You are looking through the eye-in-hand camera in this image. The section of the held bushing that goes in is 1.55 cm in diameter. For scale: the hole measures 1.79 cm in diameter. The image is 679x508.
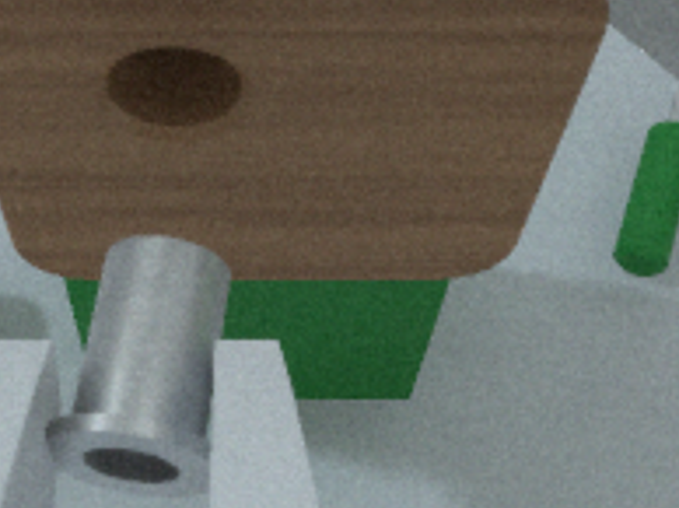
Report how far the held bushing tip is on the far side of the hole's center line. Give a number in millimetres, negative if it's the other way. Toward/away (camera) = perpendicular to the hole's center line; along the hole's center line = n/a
3.5
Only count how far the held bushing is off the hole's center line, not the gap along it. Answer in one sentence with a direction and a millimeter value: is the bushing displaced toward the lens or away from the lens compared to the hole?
It is displaced 3.5 mm away from the lens.
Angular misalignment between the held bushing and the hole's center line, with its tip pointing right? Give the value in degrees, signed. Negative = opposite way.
8
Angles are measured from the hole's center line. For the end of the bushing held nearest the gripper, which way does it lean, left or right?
left
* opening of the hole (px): [174, 97]
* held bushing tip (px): [168, 267]
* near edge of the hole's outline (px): [175, 55]
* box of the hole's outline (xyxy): [105, 55, 241, 135]
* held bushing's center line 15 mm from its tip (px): [146, 380]
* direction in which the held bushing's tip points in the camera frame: [0.14, -0.84, 0.52]
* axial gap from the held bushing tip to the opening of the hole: 23.2 mm
